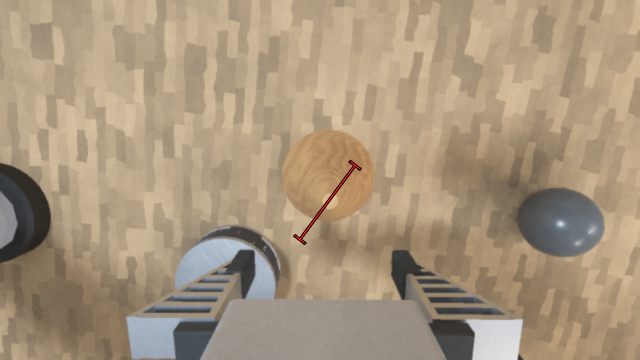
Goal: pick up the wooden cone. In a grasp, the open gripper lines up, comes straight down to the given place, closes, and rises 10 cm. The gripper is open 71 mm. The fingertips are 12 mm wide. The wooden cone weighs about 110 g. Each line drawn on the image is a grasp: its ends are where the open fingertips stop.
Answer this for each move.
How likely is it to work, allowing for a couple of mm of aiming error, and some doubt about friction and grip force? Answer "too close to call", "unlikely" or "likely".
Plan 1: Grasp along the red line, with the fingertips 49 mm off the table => likely
